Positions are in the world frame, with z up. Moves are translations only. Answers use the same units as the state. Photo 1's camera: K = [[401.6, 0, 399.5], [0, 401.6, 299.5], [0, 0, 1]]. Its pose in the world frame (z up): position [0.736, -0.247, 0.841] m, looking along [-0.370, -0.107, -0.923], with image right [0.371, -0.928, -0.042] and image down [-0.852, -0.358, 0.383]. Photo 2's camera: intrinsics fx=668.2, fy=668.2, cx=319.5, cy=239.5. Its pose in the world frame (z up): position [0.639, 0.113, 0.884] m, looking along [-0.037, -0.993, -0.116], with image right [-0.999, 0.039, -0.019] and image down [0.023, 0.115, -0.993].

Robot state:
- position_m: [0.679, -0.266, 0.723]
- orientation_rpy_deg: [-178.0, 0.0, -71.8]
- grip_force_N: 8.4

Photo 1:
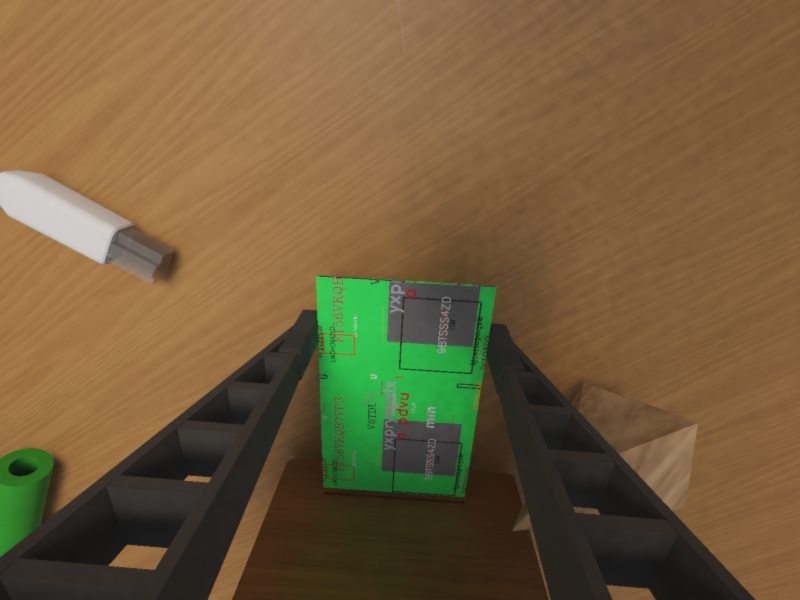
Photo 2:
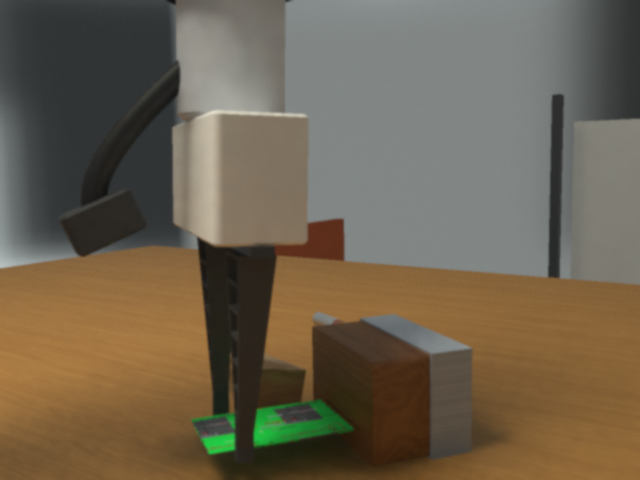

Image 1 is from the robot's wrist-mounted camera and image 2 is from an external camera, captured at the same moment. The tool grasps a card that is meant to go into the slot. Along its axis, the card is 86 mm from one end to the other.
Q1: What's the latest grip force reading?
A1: 8.4 N
